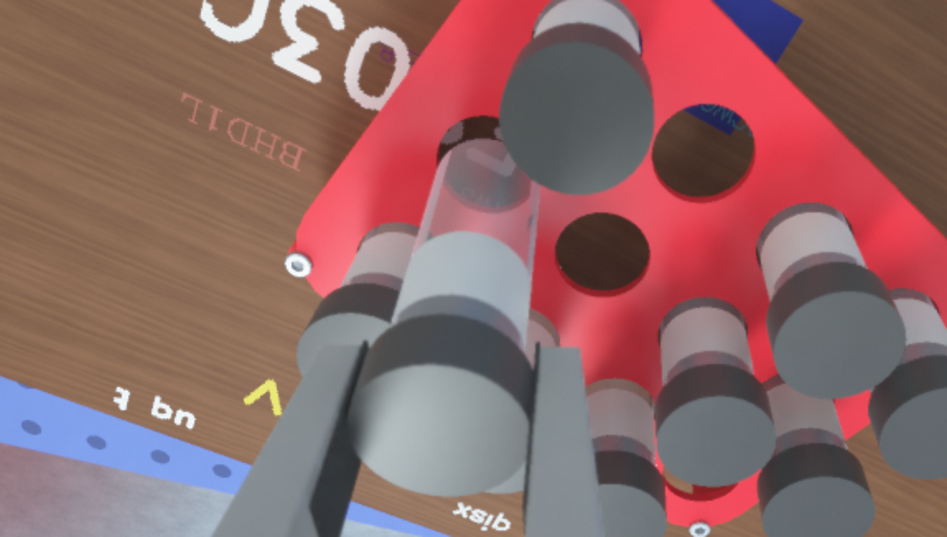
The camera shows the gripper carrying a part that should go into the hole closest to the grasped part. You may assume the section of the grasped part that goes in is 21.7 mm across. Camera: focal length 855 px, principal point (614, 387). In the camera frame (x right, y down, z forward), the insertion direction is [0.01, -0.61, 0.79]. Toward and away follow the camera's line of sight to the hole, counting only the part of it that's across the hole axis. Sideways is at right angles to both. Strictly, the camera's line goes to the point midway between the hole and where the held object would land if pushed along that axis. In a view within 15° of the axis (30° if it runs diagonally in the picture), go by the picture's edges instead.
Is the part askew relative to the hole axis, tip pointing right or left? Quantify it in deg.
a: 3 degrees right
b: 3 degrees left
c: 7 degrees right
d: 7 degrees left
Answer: b

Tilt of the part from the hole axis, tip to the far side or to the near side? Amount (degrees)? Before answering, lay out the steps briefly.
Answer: If it were straight, the part would be seen about 26° from end-on
It's seen about 28° from end-on
Its back end leans 28 - 26 = 2° to the far side, so its tip points to the near side
Final answer: 2 degrees to the near side

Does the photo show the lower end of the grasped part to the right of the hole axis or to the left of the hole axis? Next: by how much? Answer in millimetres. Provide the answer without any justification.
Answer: 1.3 mm right

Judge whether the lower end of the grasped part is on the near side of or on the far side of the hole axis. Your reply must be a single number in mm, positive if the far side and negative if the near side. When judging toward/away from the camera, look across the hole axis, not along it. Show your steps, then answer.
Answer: Tip at (488, 185), hole at (487, 166)
Gap along the axis ≈ 14.6 mm
Pushed straight in, it lands at (497, 157)
Its miss has a component of 10.9 px to the near side
Scale that way ≈ 4.17 px/mm
Offset = 10.9 / 4.17 = 2.6 mm
Final answer: -2.6
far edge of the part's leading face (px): (476, 224)
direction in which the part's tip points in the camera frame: [-0.02, -0.65, 0.76]
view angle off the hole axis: 25 degrees
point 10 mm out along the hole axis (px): (481, 185)
